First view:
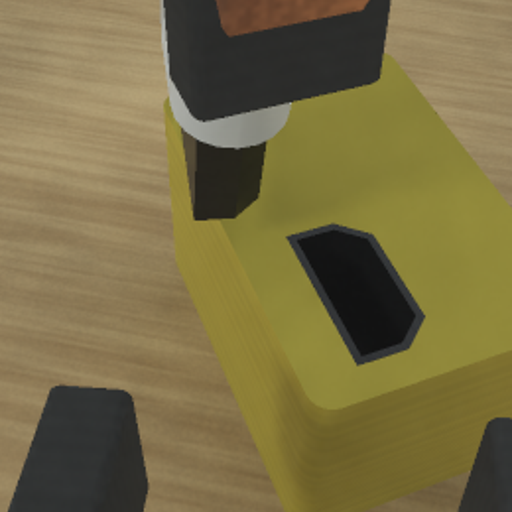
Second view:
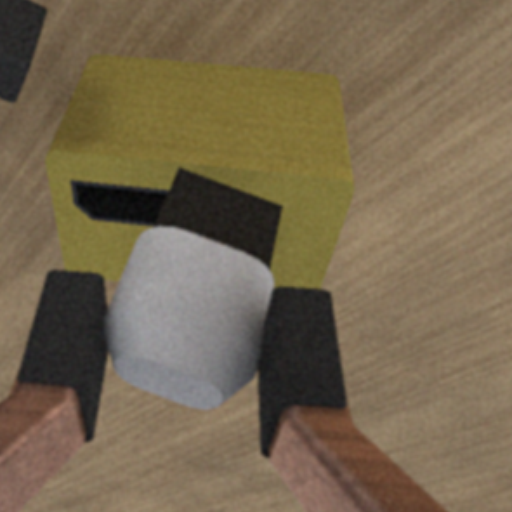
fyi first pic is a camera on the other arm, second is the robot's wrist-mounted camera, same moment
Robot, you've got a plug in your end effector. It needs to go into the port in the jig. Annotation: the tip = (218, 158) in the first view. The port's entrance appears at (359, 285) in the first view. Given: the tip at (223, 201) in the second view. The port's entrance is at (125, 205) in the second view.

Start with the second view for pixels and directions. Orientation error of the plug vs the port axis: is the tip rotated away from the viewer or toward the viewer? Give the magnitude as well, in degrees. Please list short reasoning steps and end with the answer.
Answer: If it were straight, the plug would be seen about 44° from end-on
It's seen about 45° from end-on
Its back end leans 45 - 44 = 1° away from the viewer, so its tip points toward the viewer
Answer: 1 deg toward
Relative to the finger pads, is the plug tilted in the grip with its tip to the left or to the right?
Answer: right
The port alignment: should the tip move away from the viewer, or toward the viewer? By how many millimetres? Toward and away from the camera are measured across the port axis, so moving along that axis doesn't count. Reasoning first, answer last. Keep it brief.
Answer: The second view: tip at (223, 201), port at (125, 205)
The first view: tip at (218, 158), port at (359, 285)
Let g be the gap along the axis, d the offset away from the second view's camera, and s the offset to the right in the second view
s ≈ 20.7 mm
In the second view it looks -5.7 mm out along the axis: 0.72 g + 0.69 d - 0.08 s = -5.7
In the first view it looks -23.6 mm across the axis (right is positive): 0.88 d - 0.48 s = -23.6
Solving: g = 9.3 mm, d = -15.5 mm
Answer: 15.5 mm away
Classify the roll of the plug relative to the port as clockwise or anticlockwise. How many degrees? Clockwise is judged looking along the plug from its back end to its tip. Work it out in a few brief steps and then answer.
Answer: Across its tip, its midline runs from (173, 182) to (274, 220)
Matched to the port, that would run from (172, 190) to (277, 212)
So it's rolled about 12° clockwise
Answer: 12 deg clockwise
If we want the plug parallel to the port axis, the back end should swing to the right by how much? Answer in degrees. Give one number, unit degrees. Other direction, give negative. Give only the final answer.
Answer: 8
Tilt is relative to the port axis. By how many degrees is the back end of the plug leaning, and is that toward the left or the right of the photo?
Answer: 8°, toward the left.
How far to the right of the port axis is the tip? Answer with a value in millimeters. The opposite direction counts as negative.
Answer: 20.7
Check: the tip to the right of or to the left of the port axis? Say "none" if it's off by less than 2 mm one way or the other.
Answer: right
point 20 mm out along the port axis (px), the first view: (380, 184)
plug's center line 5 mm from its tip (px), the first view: (219, 135)
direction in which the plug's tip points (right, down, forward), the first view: [-0.11, 0.48, 0.87]
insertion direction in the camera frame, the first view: [-0.05, 0.60, 0.80]
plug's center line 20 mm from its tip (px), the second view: (200, 277)
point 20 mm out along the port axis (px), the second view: (107, 272)
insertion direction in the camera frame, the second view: [0.13, -0.71, 0.69]
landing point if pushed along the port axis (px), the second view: (226, 171)
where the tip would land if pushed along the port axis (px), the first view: (218, 202)
